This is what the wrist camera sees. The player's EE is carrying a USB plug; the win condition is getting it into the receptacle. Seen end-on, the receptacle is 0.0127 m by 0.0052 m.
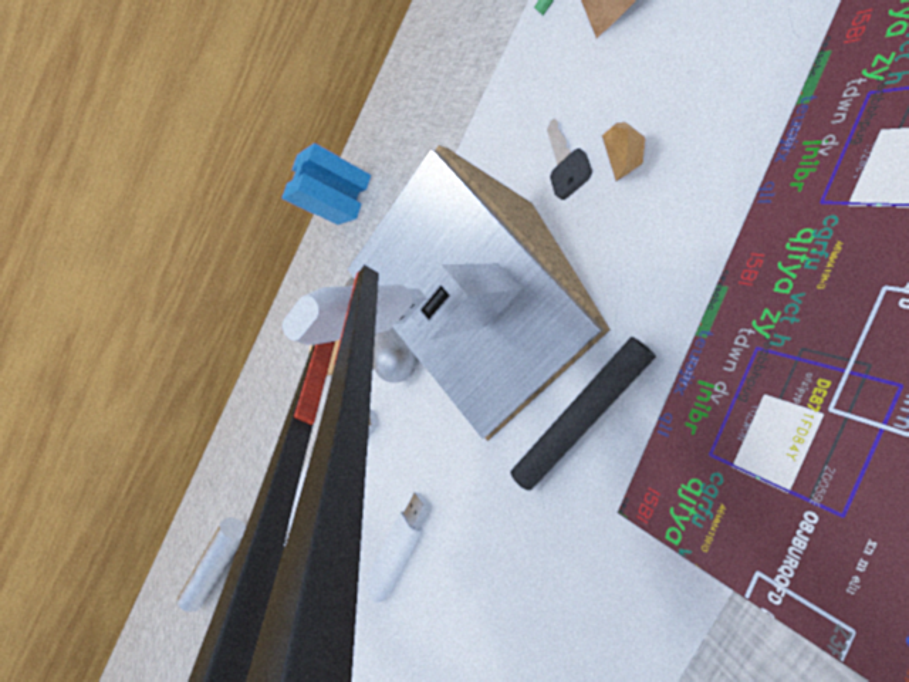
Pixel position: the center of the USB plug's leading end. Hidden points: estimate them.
(411, 305)
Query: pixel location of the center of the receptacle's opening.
(434, 302)
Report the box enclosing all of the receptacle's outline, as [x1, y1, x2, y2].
[419, 284, 450, 321]
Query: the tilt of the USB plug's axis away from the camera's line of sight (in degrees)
28
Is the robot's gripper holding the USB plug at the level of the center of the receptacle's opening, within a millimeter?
No
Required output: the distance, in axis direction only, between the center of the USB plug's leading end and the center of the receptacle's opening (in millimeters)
13.4
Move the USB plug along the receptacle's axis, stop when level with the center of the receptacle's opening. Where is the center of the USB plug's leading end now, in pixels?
(434, 302)
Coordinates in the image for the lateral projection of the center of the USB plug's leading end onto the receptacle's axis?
(412, 306)
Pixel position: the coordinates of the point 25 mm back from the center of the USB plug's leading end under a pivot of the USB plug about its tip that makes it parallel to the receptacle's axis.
(359, 312)
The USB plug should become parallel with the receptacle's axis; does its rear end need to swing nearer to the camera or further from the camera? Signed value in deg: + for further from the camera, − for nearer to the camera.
7
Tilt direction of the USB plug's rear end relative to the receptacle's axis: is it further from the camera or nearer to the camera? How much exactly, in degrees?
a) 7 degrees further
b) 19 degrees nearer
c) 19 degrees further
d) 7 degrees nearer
d
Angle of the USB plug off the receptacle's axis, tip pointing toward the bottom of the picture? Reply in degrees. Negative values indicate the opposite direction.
1
